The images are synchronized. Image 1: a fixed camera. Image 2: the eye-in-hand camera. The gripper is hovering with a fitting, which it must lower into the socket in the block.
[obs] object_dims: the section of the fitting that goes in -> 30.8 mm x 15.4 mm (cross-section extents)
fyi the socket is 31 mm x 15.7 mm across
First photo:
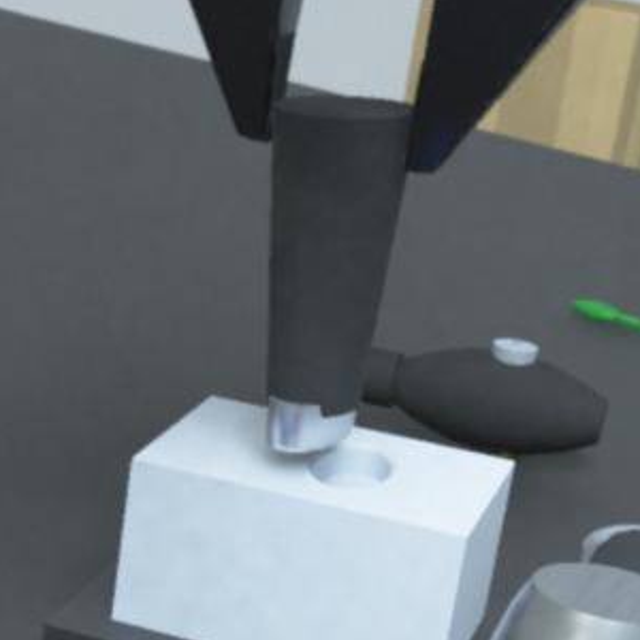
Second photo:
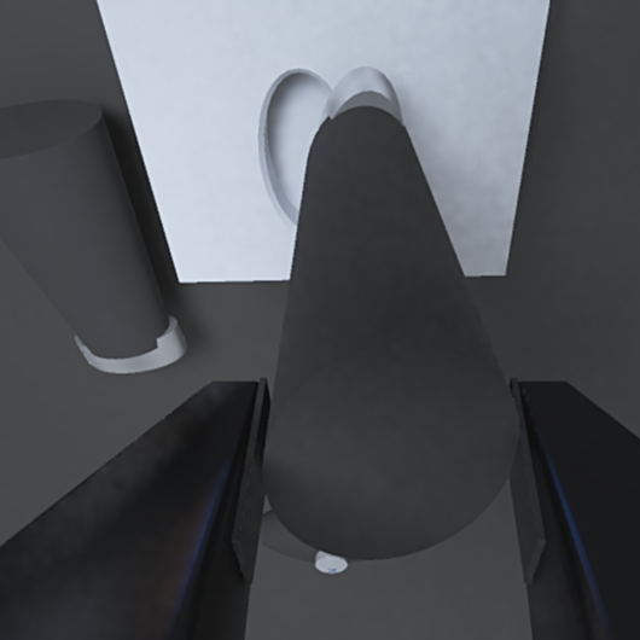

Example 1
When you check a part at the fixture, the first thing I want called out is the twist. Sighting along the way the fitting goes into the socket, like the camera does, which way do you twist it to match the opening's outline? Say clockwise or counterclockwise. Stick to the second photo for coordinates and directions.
counterclockwise
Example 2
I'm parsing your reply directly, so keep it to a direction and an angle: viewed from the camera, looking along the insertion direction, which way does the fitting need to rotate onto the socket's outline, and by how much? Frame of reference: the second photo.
counterclockwise 8°
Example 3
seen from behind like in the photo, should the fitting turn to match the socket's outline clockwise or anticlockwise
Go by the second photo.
anticlockwise
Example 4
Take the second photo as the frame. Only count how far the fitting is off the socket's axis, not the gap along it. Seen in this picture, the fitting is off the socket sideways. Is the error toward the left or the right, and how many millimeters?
Toward the right, 8.9 mm
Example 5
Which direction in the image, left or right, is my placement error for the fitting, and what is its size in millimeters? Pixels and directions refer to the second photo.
Right, 8.9 mm
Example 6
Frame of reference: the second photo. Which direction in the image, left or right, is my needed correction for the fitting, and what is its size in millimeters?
Left, 8.9 mm
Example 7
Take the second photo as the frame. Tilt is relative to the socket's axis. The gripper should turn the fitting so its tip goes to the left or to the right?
So the tip goes to the right.
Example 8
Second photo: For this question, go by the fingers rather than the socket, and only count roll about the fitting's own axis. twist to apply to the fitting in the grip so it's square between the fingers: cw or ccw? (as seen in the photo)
ccw
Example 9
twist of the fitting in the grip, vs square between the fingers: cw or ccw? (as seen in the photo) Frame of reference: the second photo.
cw
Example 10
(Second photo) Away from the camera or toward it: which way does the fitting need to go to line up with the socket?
away
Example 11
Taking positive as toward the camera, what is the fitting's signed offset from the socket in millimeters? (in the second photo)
+5.3 mm
